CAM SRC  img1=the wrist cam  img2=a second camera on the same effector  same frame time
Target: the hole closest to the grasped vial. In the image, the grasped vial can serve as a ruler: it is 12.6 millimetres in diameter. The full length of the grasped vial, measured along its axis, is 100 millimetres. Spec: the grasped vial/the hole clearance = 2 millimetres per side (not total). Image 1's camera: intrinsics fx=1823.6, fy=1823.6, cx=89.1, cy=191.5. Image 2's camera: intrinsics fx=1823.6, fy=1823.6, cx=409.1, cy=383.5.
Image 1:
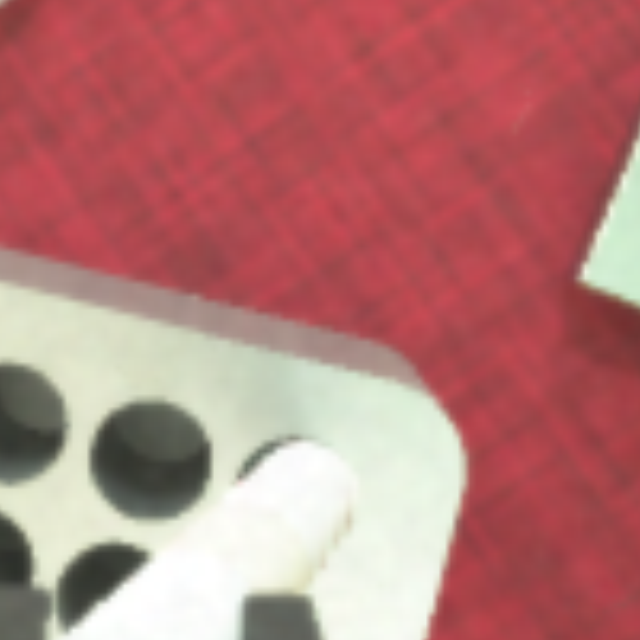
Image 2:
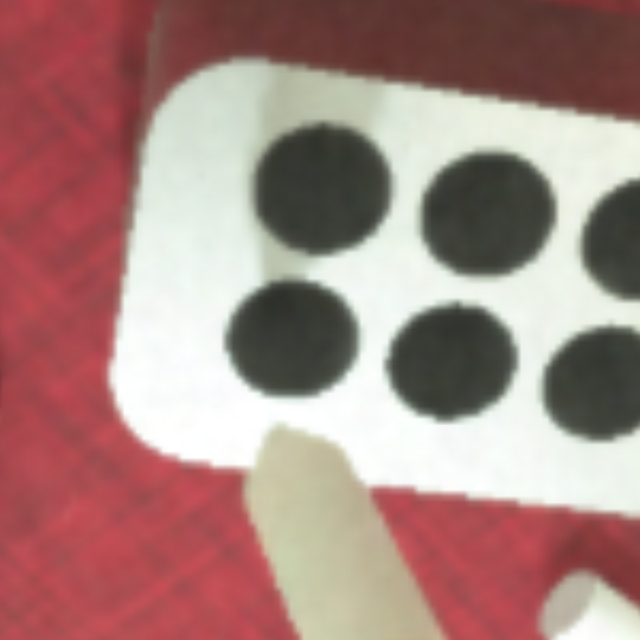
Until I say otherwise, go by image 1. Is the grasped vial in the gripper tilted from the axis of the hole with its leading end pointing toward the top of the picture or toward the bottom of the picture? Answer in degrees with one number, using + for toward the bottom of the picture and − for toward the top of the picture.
1

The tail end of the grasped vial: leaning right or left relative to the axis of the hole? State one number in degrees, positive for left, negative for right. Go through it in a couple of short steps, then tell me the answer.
Leading end at (320, 479)
50 mm back along its center line: (245, 565)
If it were straight, that would be at (339, 576)
The difference has a component of 94.2 px left
At about 10.27 px/mm, that's 94.2 / 10.27 = 9.2 mm
Its tail end leans asin(9.2 / 50) = 11° that way, so its leading end points right
=> 11

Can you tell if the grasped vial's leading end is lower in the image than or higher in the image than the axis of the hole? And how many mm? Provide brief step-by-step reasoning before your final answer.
Leading end at (320, 479), hole at (295, 498)
Gap along the axis ≈ 13.3 mm
Pushed straight in, it lands at (317, 460)
Its miss has a component of 38.2 px toward the top of the picture
Scale that way ≈ 7.52 px/mm
Offset = 38.2 / 7.52 = 5.1 mm
=> 5.1 mm higher
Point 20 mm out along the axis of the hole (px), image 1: (299, 531)
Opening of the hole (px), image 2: (293, 341)
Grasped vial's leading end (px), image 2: (277, 434)
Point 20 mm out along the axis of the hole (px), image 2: (301, 422)
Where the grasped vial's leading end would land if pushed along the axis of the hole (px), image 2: (272, 379)

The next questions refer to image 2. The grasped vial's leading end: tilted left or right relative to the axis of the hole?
Left

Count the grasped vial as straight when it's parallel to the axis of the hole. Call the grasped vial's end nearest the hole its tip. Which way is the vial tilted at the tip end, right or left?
Left

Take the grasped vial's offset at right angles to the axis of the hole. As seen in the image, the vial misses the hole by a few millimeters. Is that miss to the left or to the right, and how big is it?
To the left, 2.9 mm

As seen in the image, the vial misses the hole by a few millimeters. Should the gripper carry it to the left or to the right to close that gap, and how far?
To the right, 2.9 mm
